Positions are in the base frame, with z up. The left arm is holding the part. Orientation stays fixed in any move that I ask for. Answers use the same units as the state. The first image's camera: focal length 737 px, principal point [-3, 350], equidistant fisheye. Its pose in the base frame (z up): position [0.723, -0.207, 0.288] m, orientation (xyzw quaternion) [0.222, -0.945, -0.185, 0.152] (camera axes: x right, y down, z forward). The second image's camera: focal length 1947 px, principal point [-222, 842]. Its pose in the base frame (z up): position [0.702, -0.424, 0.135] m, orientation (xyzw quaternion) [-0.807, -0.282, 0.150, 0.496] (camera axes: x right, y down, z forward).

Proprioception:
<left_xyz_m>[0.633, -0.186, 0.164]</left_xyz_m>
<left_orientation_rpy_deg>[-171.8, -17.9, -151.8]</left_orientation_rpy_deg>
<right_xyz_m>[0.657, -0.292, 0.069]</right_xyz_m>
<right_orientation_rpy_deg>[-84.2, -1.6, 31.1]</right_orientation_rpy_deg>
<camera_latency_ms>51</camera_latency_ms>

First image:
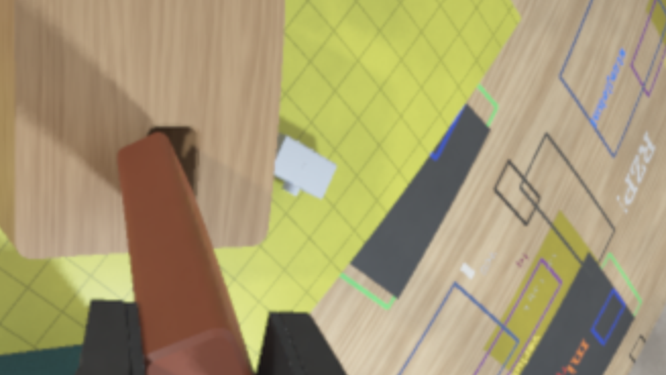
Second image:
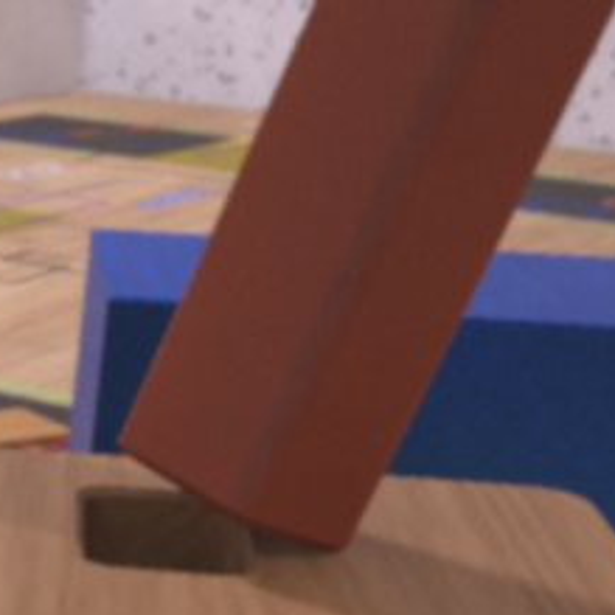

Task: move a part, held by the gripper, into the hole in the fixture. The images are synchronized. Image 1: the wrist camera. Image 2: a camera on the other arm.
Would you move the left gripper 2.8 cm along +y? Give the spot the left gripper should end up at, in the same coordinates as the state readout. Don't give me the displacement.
[0.633, -0.158, 0.164]
